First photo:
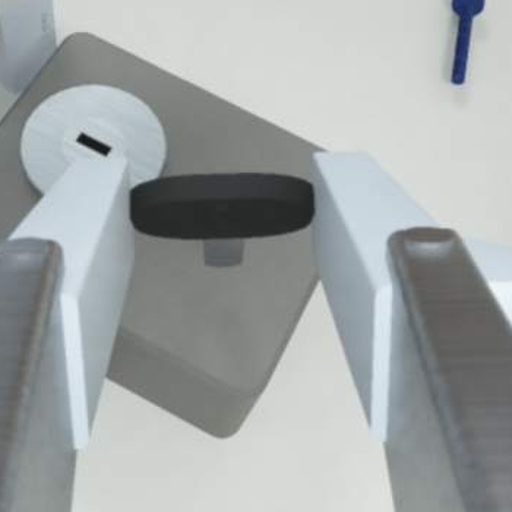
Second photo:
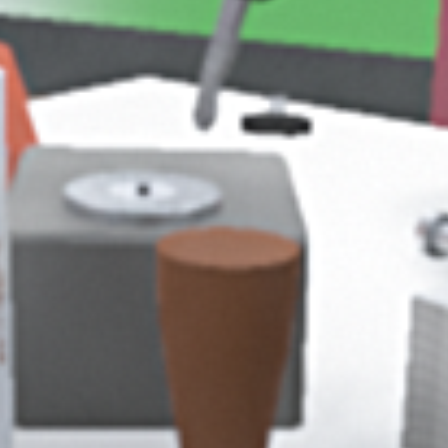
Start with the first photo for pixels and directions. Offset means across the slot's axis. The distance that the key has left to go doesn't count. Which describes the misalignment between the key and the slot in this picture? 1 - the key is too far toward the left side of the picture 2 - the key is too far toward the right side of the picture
2
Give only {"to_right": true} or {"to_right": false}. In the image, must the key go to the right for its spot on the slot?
{"to_right": false}
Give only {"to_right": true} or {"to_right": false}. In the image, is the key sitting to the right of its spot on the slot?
{"to_right": true}
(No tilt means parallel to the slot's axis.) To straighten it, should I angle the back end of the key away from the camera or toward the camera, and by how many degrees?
Away from the camera, 13.4 degrees
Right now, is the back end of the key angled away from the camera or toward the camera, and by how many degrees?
Toward the camera, 13.4 degrees
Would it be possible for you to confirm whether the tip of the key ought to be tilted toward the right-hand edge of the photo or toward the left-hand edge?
It ought to be tilted toward the left-hand edge.
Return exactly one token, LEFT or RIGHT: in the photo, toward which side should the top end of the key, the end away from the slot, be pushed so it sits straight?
RIGHT
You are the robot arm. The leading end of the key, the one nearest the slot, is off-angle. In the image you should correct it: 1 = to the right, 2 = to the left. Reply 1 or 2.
2
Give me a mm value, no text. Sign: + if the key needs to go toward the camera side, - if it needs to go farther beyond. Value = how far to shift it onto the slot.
-25.3
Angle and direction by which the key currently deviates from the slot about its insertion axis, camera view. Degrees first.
29.4° counterclockwise
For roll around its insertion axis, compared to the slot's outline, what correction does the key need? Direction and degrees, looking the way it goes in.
Clockwise 29.4°
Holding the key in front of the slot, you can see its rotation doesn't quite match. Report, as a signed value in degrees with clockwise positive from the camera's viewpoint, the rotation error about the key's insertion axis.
-29.4 degrees
